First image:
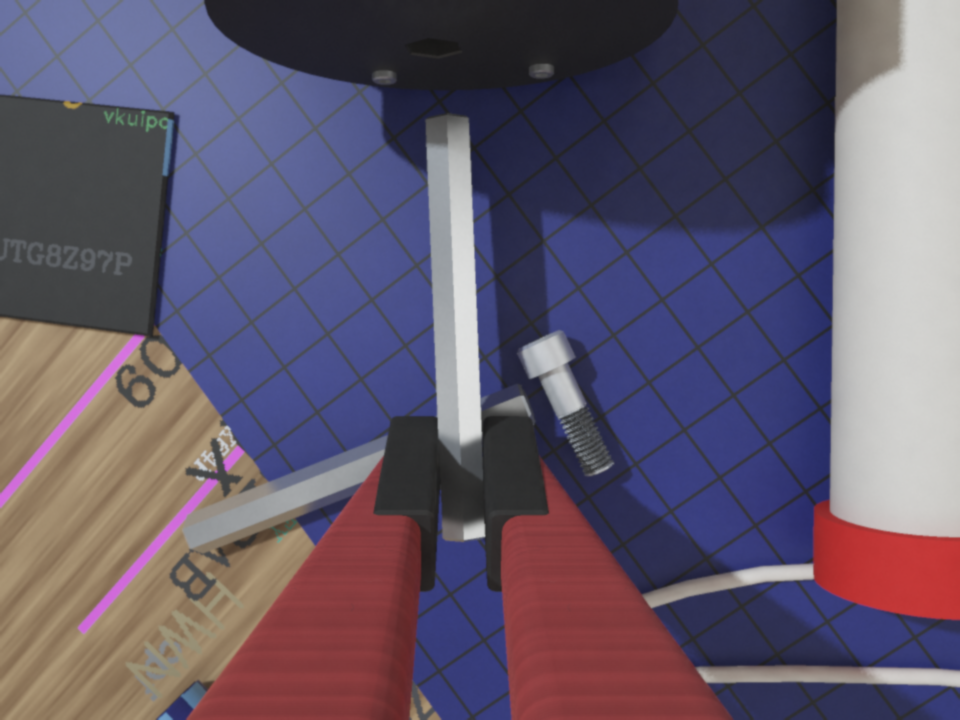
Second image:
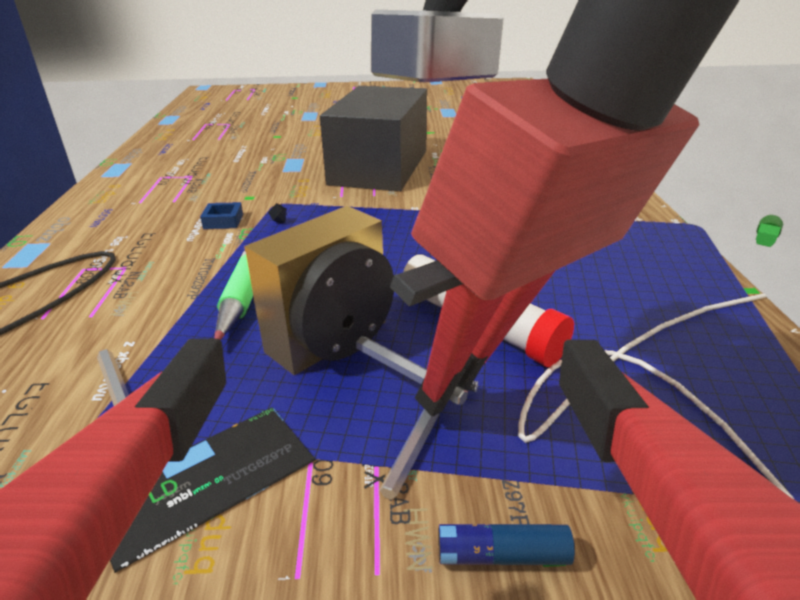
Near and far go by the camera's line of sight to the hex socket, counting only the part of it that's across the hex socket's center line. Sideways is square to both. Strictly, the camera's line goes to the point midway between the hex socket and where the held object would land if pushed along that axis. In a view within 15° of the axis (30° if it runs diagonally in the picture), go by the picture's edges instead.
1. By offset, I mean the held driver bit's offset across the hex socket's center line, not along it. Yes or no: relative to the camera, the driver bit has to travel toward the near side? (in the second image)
Yes
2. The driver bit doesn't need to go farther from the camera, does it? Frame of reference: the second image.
No, it doesn't.
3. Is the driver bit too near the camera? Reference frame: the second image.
No
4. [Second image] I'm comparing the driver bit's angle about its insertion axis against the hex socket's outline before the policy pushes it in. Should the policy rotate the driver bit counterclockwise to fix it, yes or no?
Yes.
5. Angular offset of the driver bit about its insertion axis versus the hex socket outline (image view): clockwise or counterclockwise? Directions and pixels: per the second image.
clockwise
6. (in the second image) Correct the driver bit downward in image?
No
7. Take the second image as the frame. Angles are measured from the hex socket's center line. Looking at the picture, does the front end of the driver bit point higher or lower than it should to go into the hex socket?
lower
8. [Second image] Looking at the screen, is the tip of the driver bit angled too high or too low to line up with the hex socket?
Too low
